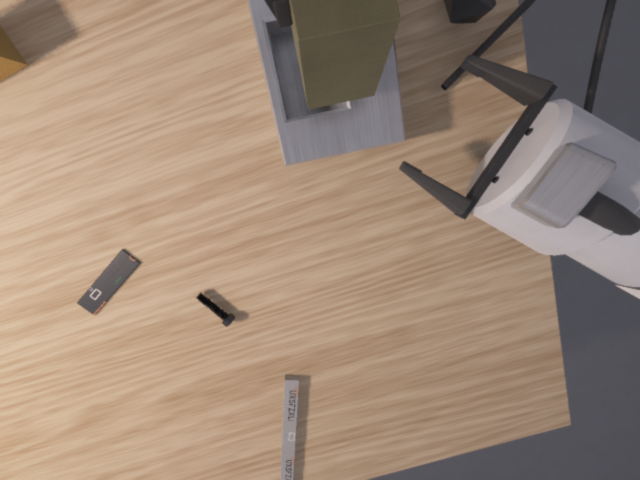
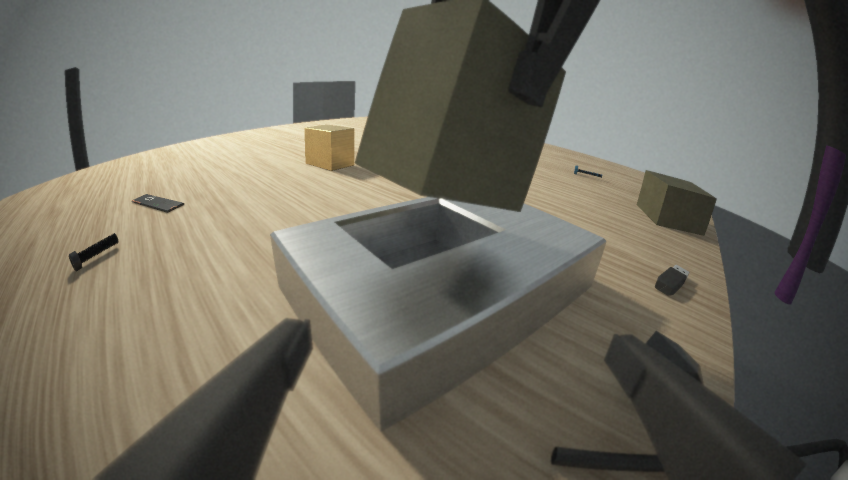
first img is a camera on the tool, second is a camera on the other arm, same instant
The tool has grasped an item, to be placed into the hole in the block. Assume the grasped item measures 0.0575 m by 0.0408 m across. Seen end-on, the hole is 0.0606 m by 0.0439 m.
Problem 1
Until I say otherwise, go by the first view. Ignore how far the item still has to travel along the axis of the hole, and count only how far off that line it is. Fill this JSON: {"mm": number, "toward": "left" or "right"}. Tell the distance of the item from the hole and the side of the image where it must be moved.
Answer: {"mm": 14.8, "toward": "left"}
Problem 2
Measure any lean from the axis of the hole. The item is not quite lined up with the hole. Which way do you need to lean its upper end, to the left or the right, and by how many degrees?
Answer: To the right, 2.3°
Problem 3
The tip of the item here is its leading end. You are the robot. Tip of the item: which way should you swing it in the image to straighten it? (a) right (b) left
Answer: b
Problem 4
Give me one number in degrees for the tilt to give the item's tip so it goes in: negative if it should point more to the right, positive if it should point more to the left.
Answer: +2.3°
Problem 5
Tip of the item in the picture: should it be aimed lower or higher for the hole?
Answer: higher
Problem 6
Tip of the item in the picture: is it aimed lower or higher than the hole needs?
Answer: lower
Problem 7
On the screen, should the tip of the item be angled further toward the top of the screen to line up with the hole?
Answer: Yes
